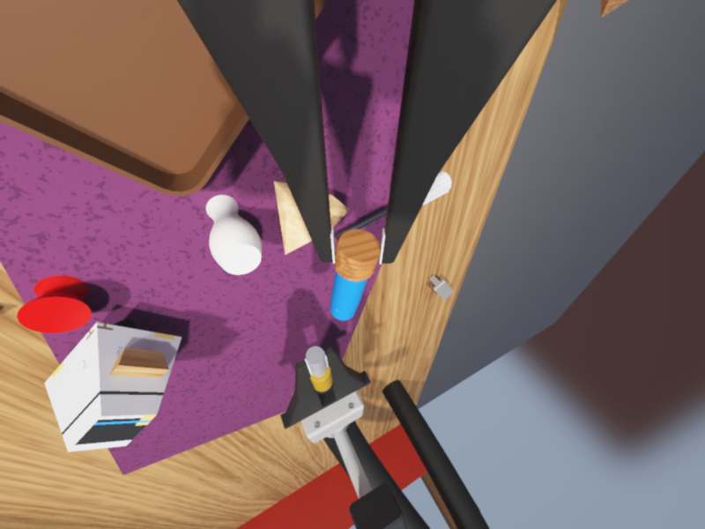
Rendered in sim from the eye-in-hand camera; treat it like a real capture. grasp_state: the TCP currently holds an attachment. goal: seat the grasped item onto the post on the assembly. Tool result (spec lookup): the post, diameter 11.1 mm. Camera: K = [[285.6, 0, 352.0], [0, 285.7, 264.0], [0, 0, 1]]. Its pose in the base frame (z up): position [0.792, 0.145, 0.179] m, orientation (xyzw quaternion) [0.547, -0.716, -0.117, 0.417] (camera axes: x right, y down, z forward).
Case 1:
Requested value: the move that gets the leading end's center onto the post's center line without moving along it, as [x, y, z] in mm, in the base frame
[-2.2, 28.4, 17.9]
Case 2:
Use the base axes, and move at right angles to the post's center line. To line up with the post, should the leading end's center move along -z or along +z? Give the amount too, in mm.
+z, 17.9 mm
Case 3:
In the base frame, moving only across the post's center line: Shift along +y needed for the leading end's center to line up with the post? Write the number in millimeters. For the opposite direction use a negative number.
28.4
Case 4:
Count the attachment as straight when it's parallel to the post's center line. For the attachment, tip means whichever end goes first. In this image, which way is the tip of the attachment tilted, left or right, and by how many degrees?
Left, 8 degrees
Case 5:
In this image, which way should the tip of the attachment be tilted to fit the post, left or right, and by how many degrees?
Right, 8 degrees
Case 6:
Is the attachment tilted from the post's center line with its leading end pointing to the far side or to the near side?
far side
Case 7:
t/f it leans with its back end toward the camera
true
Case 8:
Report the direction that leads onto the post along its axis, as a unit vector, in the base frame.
[-0.99, 0.00, -0.12]
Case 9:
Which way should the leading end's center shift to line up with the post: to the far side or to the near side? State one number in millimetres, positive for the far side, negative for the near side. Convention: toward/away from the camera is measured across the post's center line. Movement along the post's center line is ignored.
-25.9
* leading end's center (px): (342,308)
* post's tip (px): (314,355)
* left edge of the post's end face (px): (305,356)
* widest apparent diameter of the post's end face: 19 px
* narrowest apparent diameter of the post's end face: 17 px
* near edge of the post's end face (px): (315,364)
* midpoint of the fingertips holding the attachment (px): (357,259)
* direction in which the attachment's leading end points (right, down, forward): [-0.15, 0.59, 0.80]
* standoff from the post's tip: 4.3 mm
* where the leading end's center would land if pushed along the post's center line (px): (343,311)
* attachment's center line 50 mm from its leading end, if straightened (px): (340,262)
